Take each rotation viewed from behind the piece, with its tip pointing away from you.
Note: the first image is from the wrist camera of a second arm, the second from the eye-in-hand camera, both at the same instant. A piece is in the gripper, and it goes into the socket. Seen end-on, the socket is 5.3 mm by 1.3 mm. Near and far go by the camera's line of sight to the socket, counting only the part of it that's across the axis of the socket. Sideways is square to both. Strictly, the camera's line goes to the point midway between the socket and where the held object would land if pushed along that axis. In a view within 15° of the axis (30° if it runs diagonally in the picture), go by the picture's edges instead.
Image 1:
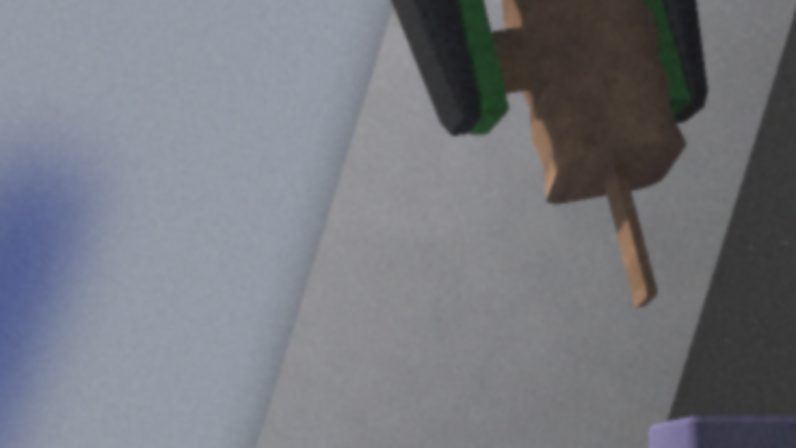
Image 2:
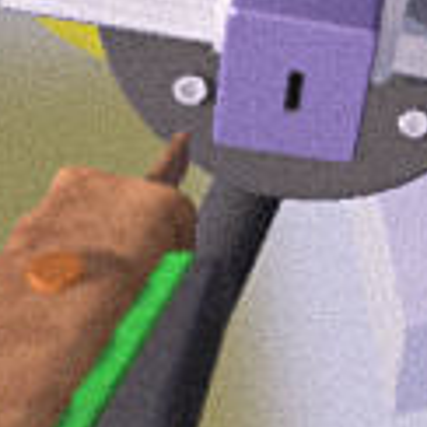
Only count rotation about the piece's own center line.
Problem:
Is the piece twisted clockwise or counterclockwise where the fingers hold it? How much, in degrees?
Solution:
Clockwise, 18 degrees
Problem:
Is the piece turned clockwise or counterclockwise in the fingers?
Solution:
Clockwise
